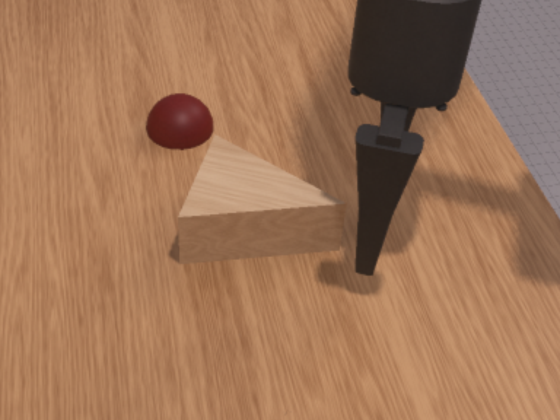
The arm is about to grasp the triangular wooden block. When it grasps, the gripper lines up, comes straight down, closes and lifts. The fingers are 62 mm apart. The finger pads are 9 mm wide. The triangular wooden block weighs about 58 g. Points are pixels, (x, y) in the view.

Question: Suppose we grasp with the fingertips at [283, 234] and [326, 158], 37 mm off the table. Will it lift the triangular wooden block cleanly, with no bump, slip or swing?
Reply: No.
